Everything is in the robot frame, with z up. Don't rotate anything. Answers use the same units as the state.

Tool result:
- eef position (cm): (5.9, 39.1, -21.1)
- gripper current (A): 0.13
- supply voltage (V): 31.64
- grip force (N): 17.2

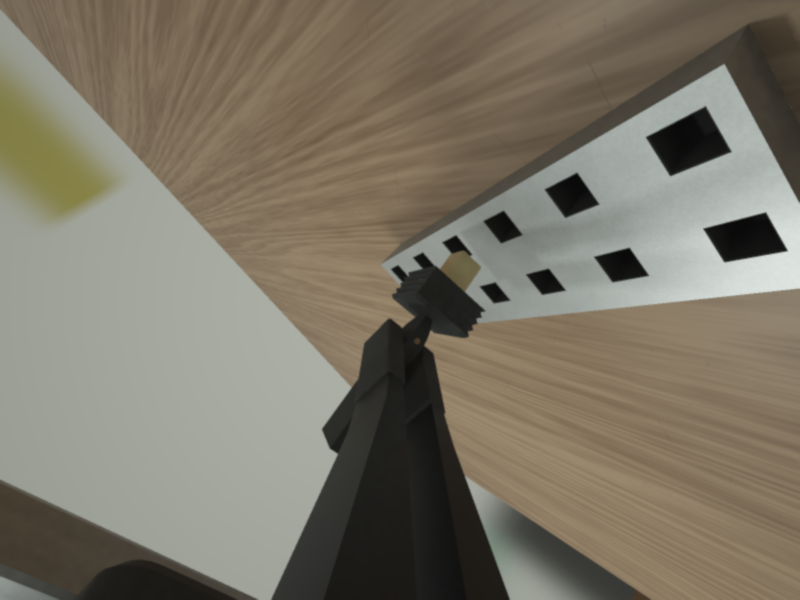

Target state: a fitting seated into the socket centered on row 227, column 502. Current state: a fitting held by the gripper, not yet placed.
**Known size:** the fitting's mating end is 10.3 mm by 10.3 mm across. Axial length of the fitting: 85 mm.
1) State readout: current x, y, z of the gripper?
(5.9, 39.1, -21.1)
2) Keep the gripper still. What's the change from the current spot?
(0.0, 0.0, 0.0)
